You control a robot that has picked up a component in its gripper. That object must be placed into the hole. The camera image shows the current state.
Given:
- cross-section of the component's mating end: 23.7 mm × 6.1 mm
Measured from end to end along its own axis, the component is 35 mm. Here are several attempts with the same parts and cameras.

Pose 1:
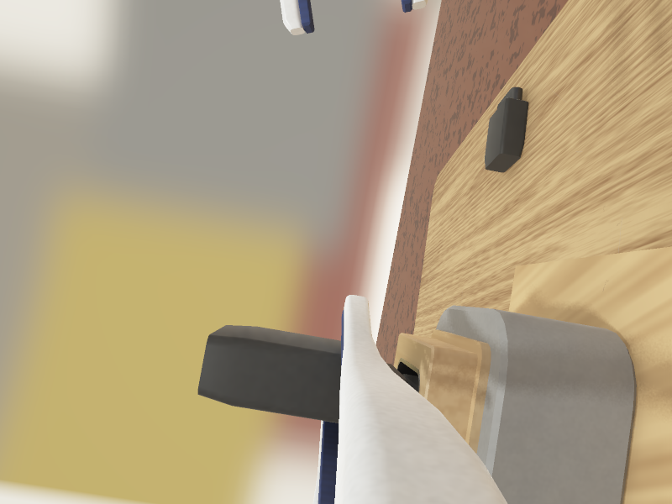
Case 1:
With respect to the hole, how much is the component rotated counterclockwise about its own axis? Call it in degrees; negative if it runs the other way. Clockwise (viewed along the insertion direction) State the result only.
-1
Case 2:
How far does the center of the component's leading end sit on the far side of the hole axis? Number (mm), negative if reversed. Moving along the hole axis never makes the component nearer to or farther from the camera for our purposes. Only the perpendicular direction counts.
-3
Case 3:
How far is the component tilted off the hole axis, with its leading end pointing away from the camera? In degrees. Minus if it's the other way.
0
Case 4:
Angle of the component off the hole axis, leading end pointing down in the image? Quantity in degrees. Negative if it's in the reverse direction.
0
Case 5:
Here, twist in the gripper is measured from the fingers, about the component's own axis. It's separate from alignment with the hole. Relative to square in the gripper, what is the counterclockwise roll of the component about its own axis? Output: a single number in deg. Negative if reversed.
19
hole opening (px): [405, 384]
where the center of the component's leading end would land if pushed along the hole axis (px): [408, 388]
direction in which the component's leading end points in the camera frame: [0.98, 0.18, 0.05]

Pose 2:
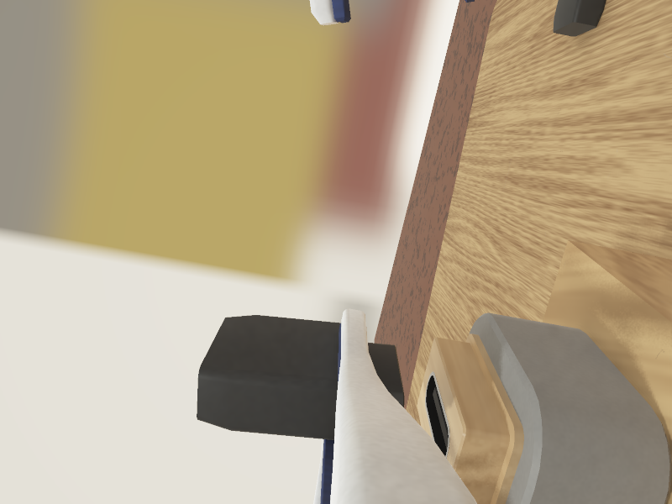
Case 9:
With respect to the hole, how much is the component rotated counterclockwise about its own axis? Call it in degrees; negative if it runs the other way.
1
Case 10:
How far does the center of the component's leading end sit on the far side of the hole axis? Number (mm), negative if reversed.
-5
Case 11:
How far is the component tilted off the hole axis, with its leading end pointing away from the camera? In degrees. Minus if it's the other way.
-2
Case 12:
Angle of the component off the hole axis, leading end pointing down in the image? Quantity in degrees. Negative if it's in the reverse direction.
-4
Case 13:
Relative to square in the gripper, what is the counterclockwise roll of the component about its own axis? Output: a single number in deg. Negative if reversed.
0
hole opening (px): [436, 415]
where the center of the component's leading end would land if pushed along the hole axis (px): [446, 389]
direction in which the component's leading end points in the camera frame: [0.99, 0.10, 0.02]

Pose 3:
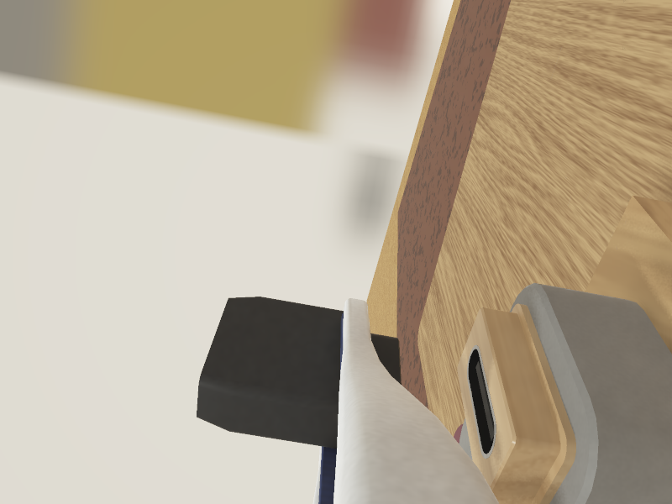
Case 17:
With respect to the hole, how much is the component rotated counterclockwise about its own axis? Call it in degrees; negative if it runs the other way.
0
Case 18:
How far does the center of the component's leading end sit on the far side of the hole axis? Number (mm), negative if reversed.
0
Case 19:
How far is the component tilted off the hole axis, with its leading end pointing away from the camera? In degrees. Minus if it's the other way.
0
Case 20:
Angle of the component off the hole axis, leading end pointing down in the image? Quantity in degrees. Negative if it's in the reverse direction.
0
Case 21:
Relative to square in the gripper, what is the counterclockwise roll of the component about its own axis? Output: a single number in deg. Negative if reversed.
-15
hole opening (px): [480, 397]
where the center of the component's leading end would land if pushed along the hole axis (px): [480, 398]
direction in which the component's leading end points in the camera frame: [0.98, 0.18, 0.05]

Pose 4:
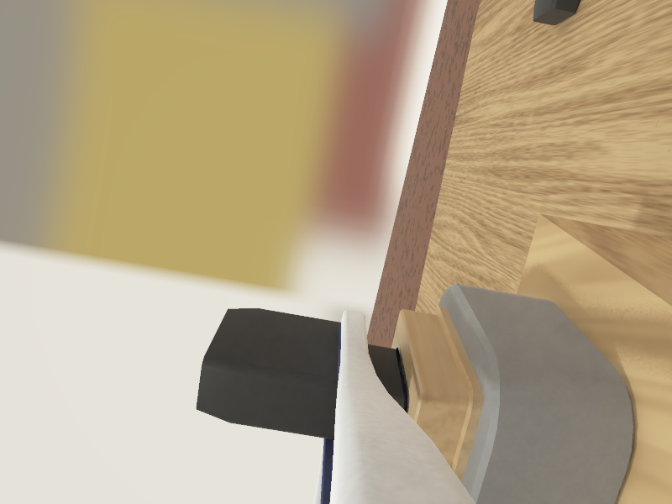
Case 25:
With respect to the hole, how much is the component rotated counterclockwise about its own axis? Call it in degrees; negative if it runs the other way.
0
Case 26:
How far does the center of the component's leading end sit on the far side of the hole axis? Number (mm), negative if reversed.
0
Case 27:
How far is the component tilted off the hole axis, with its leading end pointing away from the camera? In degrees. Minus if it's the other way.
0
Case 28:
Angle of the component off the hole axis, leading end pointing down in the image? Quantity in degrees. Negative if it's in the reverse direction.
0
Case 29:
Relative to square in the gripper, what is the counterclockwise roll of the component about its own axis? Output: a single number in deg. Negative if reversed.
0
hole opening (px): [399, 385]
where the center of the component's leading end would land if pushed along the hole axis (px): [399, 385]
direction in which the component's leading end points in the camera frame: [0.98, 0.18, 0.05]
